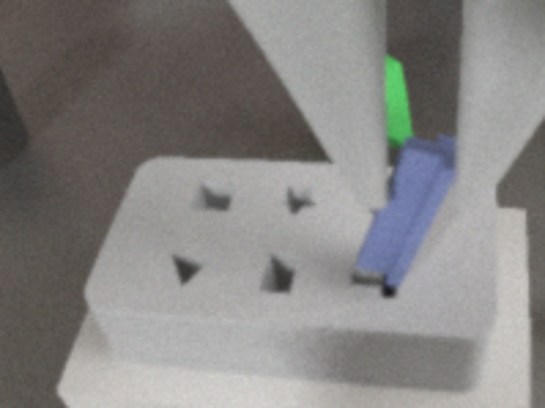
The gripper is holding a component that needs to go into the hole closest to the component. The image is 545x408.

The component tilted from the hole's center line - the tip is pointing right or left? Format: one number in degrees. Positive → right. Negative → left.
-17
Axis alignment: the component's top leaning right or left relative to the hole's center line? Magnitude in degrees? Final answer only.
17° right
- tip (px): (378, 265)
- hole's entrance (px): (374, 278)
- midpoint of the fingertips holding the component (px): (420, 196)
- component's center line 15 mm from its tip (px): (404, 209)
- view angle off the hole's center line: 39°
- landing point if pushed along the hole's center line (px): (379, 278)
